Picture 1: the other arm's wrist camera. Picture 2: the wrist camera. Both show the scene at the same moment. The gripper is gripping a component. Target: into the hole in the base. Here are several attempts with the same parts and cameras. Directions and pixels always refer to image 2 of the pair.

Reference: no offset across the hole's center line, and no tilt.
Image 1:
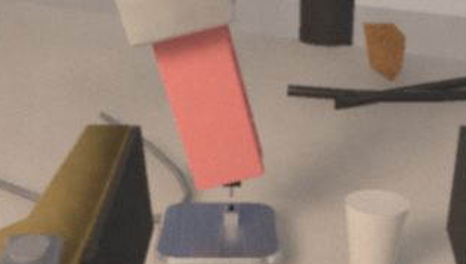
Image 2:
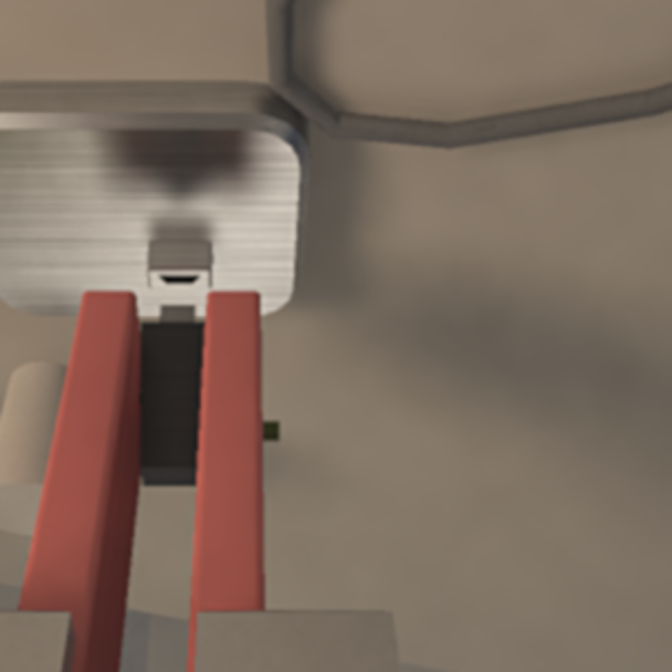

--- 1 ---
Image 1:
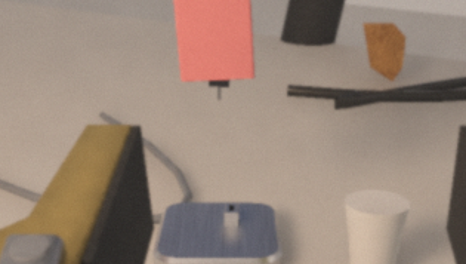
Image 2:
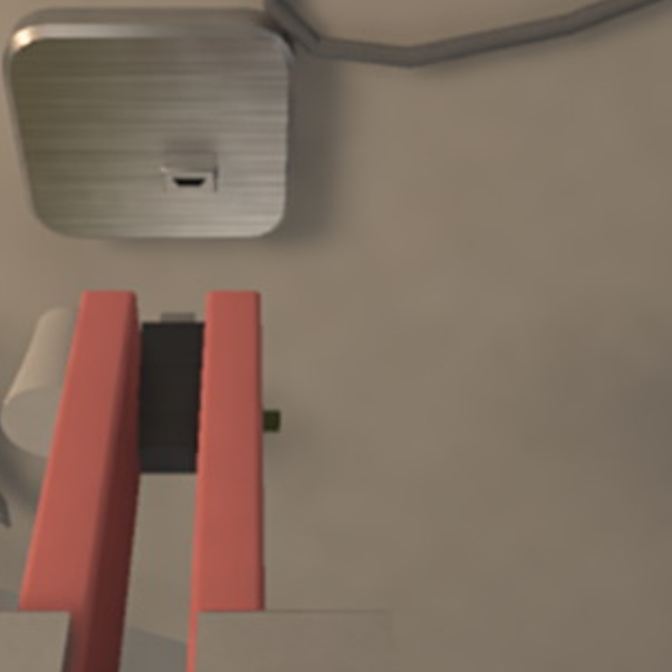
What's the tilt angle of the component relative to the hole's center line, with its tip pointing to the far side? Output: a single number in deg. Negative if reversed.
0
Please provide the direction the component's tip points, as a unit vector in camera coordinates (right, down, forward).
[0.00, -0.71, 0.70]
